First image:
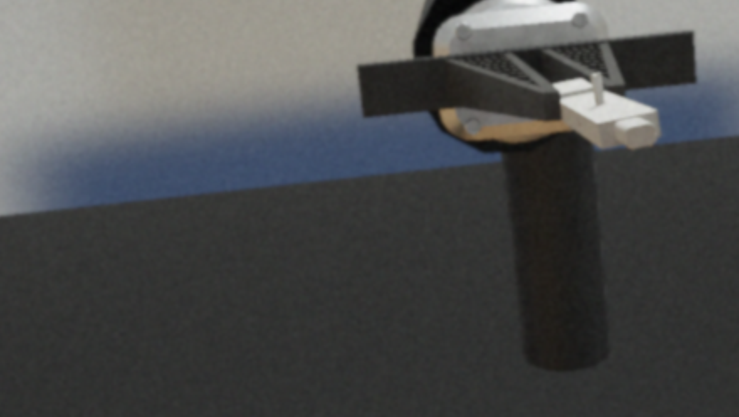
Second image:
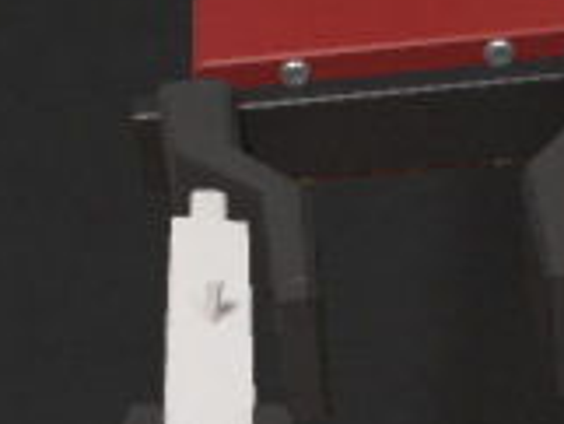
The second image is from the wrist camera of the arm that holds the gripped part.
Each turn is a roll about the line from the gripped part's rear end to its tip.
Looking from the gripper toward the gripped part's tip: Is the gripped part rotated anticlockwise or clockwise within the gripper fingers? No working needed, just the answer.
Clockwise
